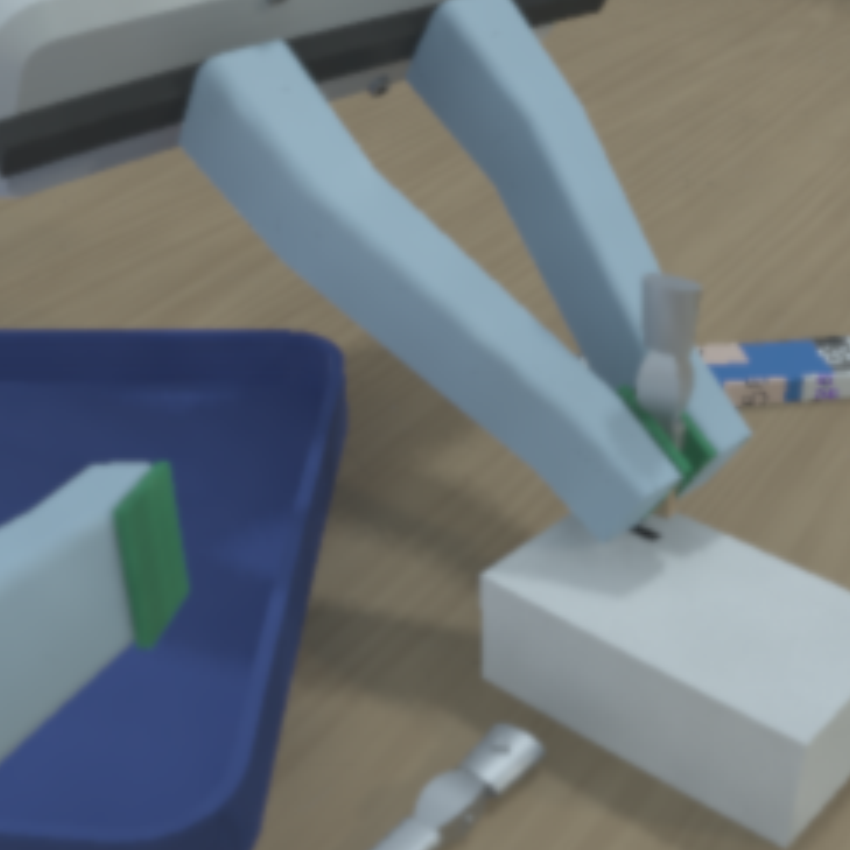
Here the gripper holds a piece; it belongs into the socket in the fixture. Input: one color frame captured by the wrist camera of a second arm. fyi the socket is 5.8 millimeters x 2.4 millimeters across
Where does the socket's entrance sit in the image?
(643, 532)

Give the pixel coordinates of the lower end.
(658, 513)

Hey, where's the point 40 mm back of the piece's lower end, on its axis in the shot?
(671, 284)

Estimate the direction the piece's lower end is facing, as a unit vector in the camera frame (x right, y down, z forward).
[-0.03, 0.87, 0.49]

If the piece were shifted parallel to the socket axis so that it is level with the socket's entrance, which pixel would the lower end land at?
(657, 522)

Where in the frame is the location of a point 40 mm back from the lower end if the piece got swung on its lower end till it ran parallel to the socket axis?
(675, 289)

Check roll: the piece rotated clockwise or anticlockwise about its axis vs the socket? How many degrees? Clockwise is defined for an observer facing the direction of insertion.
Hard to tell from this view: somewhere between 3 degrees anticlockwise and 48 degrees anticlockwise. A closer look or another angle would help.

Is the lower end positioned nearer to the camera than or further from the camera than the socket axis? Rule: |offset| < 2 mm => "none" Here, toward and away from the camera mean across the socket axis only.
Further

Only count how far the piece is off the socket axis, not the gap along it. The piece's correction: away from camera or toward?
Toward the camera.
